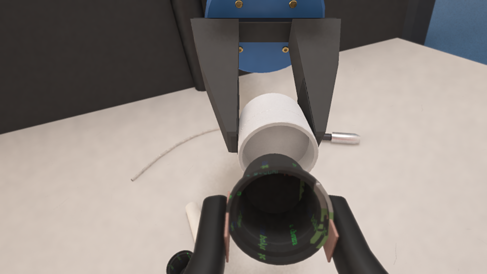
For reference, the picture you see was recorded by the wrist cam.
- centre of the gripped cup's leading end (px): (274, 184)
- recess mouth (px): (278, 157)
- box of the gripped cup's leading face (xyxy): [242, 153, 306, 214]
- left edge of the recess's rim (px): (242, 163)
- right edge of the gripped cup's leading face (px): (306, 179)
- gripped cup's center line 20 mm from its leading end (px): (277, 211)
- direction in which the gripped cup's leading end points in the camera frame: [0.07, -0.17, 0.98]
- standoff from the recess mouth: 15.6 mm
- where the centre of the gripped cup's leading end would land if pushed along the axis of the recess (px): (269, 158)
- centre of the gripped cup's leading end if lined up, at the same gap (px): (283, 183)

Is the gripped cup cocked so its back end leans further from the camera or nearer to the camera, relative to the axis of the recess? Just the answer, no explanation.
nearer

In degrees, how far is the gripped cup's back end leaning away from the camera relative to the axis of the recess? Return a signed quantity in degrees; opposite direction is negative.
-22
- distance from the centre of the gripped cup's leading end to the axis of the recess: 3.4 mm
